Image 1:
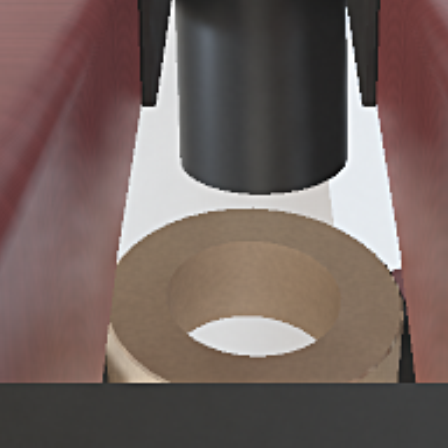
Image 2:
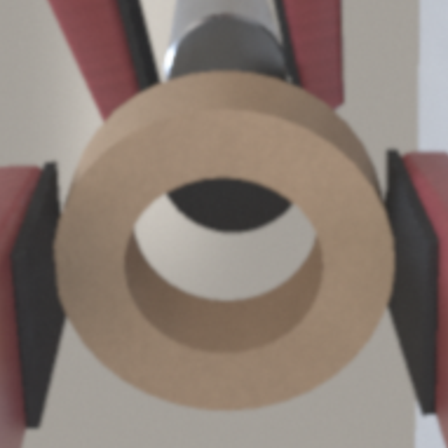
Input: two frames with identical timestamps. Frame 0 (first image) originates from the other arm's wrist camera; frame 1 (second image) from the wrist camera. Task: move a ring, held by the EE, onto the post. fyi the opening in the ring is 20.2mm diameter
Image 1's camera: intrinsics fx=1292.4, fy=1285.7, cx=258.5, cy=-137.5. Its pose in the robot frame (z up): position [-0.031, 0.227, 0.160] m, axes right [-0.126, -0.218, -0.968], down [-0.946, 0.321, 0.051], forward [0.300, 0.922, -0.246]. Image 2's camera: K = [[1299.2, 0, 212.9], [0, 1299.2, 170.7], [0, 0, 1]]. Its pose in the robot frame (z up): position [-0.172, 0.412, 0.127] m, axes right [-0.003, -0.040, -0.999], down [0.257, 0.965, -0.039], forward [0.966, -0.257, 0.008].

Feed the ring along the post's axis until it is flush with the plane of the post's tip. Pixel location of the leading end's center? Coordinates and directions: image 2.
(223, 174)
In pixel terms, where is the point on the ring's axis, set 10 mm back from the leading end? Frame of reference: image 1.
(250, 364)
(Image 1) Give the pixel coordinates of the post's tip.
(264, 155)
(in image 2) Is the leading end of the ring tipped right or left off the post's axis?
Right
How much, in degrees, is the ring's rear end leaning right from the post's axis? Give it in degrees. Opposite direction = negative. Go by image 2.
-2
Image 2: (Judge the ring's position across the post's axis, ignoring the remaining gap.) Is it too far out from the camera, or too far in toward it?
Too far out from the camera, 1.6 mm.
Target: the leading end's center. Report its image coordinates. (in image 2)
(225, 219)
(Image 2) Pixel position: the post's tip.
(233, 161)
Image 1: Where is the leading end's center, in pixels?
(253, 295)
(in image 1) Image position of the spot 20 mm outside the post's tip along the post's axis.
(267, 316)
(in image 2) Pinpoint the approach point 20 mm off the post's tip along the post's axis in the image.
(236, 209)
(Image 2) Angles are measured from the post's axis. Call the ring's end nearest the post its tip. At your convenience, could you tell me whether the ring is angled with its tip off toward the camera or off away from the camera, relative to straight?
Toward
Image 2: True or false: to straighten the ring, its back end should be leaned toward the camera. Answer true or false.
true
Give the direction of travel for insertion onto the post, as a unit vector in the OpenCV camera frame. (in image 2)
[0.00, -0.27, 0.96]
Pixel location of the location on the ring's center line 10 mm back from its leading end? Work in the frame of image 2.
(223, 261)
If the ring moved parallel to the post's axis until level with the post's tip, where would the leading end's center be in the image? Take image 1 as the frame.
(250, 150)
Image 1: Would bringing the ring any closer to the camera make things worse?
No
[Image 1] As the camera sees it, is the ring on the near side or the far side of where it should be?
the far side
